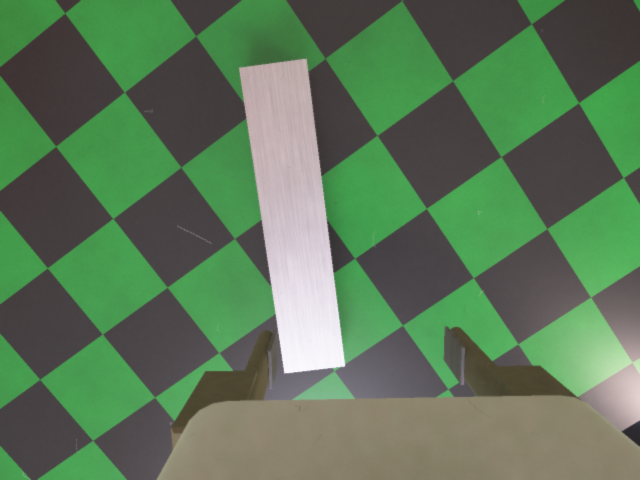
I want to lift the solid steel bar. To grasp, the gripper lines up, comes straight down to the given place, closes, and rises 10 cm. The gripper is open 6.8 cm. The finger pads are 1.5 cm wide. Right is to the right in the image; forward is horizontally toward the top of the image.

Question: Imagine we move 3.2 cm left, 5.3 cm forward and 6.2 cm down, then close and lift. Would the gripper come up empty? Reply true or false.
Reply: false

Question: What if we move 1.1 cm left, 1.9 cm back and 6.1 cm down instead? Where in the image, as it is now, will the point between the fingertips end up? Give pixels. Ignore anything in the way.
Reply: [330, 332]

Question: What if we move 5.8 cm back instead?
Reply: [358, 472]
